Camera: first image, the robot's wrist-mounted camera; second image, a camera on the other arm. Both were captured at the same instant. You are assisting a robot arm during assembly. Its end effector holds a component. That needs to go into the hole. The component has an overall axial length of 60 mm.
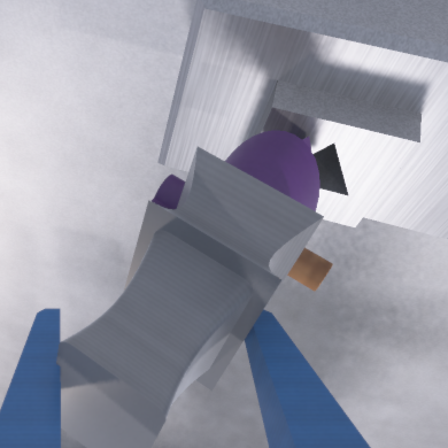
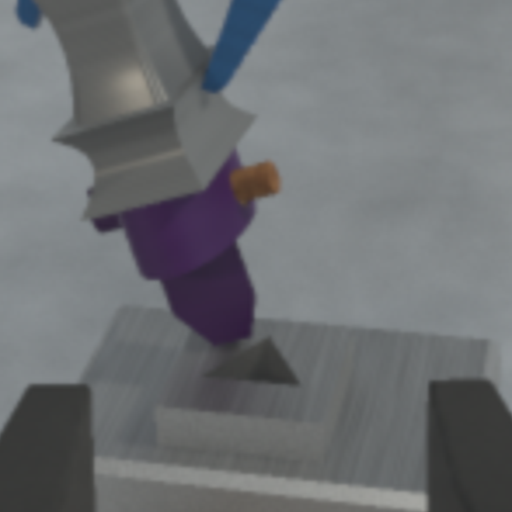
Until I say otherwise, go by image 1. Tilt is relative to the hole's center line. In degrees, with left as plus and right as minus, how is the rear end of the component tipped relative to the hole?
+17.8°
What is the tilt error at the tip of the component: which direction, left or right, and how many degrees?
Right, 17.8°
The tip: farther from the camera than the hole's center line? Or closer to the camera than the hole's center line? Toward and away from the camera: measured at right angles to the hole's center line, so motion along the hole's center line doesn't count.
closer
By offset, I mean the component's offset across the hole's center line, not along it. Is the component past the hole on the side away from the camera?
No
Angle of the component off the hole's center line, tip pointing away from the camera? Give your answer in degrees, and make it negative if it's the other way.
10.9
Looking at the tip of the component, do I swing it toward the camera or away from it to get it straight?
Toward
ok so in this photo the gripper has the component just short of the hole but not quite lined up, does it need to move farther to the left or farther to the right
farther to the right
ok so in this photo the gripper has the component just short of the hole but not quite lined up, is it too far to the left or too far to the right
too far to the left
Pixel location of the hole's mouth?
(316,172)
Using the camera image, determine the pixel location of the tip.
(301,150)
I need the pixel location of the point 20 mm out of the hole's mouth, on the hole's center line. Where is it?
(303,266)
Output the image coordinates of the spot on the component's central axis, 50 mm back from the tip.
(144,358)
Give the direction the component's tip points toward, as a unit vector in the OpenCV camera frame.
[0.61, -0.62, 0.50]
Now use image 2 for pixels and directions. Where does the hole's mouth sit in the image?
(257,365)
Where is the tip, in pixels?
(235,336)
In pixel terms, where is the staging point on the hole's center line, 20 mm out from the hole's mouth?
(255,242)
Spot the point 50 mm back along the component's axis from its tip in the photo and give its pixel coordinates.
(119,20)
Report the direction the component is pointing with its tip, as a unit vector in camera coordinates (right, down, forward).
[0.33, 0.92, 0.20]
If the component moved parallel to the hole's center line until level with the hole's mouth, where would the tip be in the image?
(236,342)
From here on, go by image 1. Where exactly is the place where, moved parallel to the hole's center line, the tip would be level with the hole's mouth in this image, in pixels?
(302,146)
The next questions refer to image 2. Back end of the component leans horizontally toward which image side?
Left
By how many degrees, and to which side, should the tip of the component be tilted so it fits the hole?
17.9° to the left
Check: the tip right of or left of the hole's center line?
left
